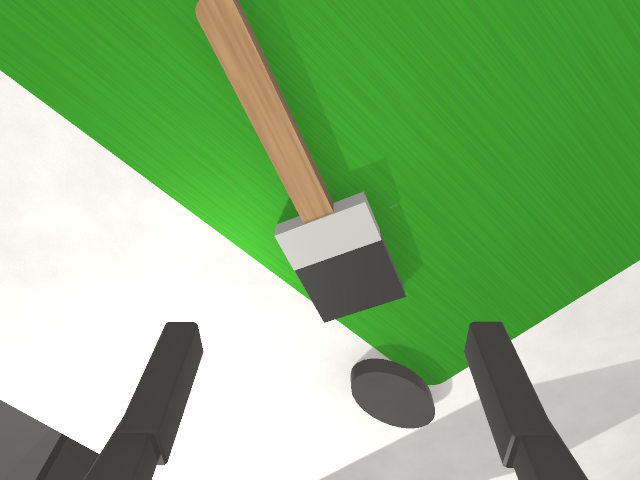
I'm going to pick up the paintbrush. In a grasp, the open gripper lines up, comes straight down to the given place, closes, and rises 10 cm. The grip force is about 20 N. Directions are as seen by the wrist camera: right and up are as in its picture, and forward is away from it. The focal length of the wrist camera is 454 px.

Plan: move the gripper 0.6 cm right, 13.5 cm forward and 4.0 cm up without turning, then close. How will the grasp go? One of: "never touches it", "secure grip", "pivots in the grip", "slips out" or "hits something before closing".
secure grip

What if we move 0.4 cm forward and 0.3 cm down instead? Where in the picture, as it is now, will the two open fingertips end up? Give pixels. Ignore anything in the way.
(204, 346) and (461, 346)
